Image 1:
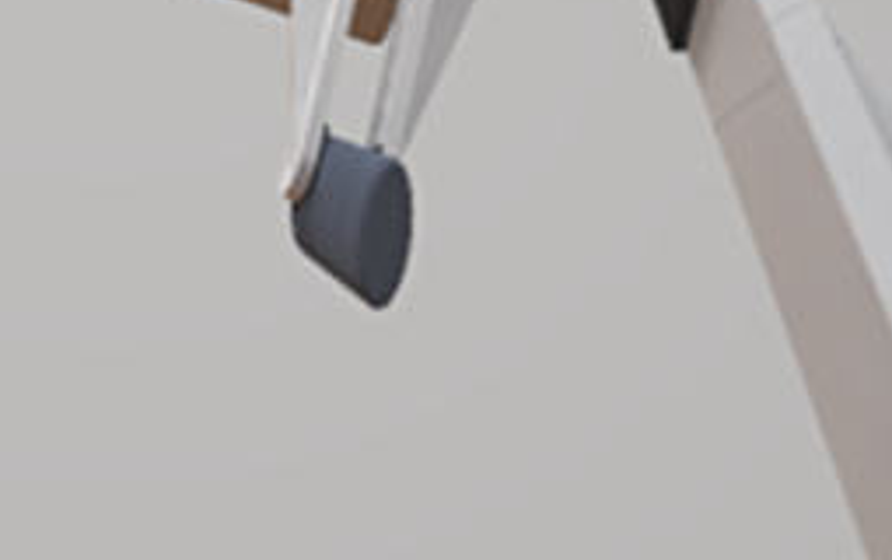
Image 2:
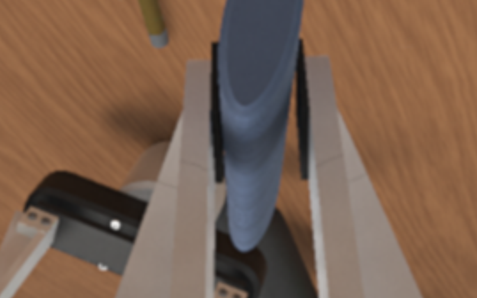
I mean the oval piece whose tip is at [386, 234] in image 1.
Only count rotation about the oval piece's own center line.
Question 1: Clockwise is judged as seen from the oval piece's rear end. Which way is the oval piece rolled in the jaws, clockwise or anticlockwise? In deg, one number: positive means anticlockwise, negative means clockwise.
-12

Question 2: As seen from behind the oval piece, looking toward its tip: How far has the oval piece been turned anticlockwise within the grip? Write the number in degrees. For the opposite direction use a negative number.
-12

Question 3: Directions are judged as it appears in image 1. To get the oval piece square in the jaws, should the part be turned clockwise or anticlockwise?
Clockwise

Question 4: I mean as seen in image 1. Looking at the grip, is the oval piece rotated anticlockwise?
Yes
